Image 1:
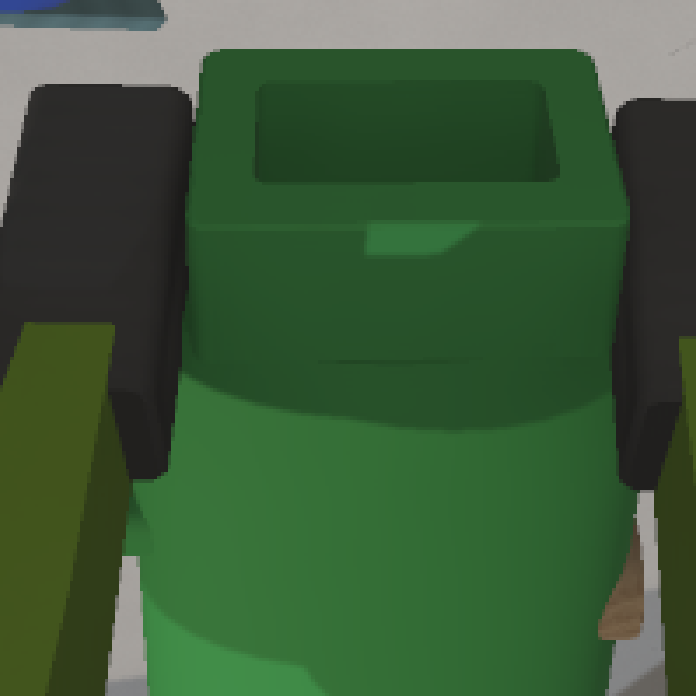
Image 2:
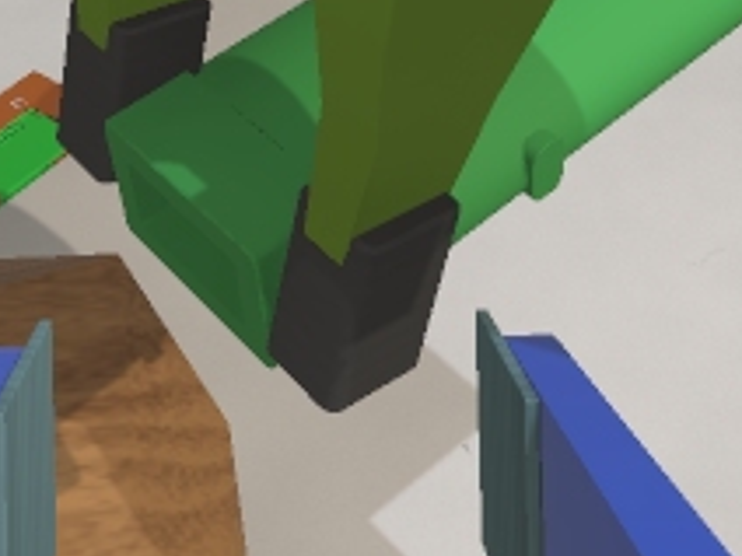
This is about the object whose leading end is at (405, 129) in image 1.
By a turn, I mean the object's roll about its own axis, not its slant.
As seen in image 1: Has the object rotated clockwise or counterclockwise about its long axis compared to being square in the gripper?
counterclockwise

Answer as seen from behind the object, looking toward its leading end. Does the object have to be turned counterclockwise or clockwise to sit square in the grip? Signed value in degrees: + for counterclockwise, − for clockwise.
4

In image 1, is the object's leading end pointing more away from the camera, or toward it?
toward
